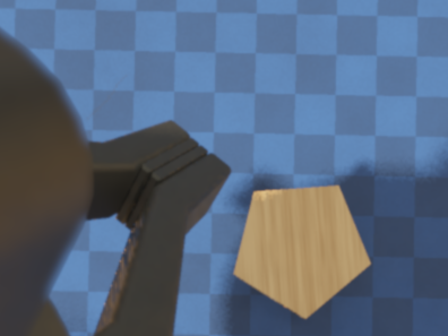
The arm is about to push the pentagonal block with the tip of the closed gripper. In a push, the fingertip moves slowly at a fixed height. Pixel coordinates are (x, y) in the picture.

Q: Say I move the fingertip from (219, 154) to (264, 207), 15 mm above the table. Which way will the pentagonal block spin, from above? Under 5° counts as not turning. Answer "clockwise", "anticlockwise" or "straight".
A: straight
